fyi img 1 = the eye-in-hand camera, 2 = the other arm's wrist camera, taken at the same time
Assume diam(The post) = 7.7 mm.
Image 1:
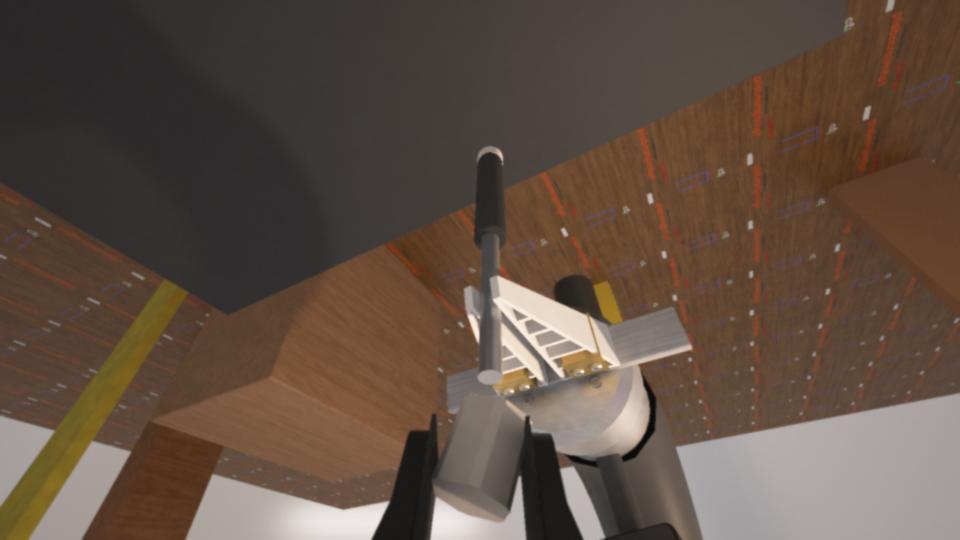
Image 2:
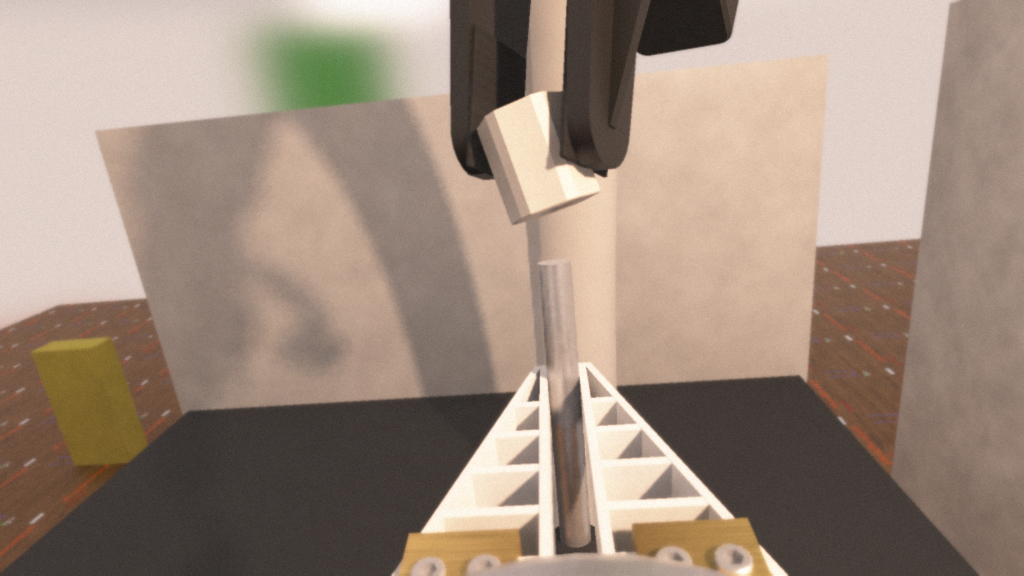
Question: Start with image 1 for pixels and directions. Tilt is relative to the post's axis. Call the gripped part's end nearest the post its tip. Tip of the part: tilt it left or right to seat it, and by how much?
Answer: Left by 17.3°

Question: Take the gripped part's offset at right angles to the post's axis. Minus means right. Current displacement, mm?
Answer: -1.4 mm
